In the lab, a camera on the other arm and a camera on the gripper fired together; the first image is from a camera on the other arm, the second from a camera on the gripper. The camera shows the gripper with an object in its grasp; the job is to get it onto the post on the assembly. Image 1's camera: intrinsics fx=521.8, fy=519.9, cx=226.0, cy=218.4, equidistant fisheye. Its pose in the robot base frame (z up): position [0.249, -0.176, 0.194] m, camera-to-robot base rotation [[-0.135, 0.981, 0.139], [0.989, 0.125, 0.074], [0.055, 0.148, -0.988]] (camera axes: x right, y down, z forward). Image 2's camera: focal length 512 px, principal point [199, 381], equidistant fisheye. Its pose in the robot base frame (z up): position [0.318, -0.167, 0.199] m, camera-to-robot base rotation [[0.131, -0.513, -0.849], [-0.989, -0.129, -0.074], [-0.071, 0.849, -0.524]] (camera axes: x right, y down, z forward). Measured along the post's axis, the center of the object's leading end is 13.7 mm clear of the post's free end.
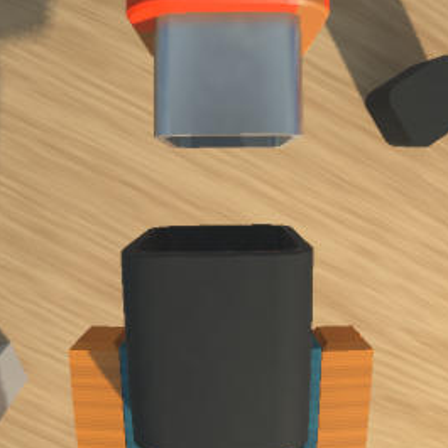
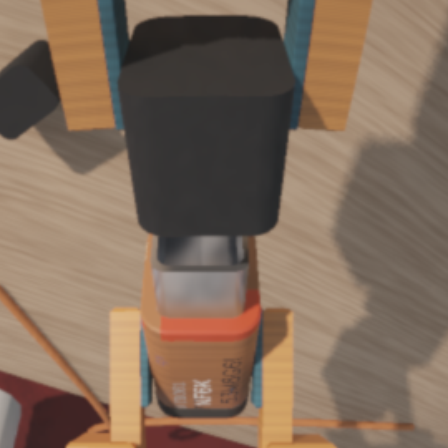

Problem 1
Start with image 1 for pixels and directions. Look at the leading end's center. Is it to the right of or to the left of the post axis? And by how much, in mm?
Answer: 2 mm left
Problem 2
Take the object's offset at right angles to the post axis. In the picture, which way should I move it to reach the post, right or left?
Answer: right
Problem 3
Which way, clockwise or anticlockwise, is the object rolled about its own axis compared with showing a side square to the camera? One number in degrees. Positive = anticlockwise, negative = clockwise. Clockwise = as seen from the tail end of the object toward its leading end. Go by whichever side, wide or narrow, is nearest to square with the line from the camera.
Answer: 1
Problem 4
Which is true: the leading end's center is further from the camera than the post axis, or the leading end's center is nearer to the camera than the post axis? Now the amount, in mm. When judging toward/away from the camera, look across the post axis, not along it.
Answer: 2 mm nearer
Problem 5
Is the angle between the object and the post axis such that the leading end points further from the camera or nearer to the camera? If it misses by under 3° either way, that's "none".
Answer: none
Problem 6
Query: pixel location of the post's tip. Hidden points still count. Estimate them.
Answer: [228, 142]
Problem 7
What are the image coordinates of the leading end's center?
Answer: [218, 236]
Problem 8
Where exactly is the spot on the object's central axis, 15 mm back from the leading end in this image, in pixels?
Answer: [220, 335]
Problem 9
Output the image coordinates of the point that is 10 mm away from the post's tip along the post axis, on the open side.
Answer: [229, 209]
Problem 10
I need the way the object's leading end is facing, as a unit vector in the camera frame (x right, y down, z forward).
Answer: [-0.02, -1.00, -0.10]
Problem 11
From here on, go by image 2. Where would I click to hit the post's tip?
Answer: [200, 223]
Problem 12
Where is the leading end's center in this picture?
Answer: [207, 179]
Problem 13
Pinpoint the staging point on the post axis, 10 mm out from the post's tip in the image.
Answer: [199, 187]
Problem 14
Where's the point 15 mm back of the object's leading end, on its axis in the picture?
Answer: [207, 110]
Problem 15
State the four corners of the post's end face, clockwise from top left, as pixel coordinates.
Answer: [157, 183], [243, 182], [249, 272], [149, 272]
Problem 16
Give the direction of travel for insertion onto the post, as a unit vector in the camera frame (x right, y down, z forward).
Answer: [0.01, 0.46, 0.89]
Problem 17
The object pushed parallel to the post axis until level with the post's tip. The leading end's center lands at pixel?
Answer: [208, 229]
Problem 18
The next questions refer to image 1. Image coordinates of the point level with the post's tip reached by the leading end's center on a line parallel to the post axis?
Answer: [217, 141]
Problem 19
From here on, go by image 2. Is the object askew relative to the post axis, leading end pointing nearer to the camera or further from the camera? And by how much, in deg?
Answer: 1° nearer
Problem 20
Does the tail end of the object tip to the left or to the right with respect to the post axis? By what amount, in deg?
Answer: 0°
